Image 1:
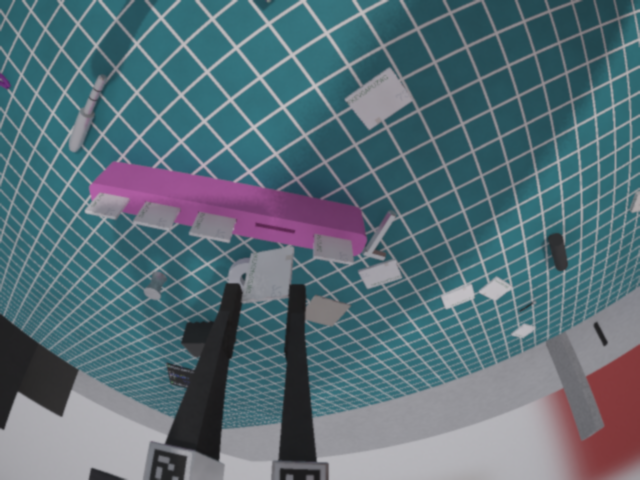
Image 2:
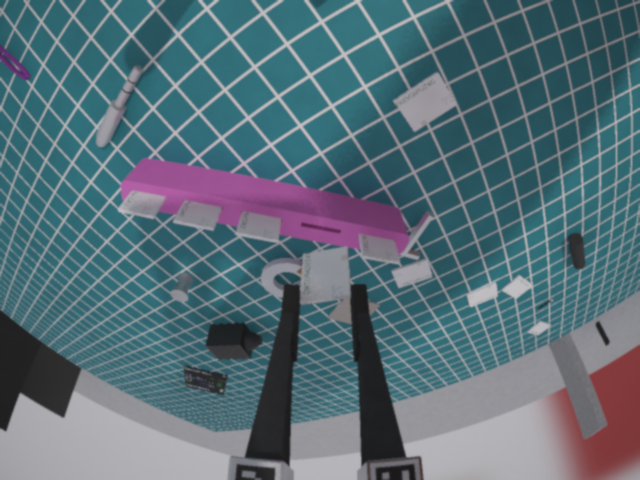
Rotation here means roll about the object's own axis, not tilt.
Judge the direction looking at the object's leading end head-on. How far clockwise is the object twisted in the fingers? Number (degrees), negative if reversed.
+14
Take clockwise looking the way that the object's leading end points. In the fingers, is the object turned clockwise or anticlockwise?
Anticlockwise
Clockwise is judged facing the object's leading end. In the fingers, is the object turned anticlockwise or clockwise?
Clockwise
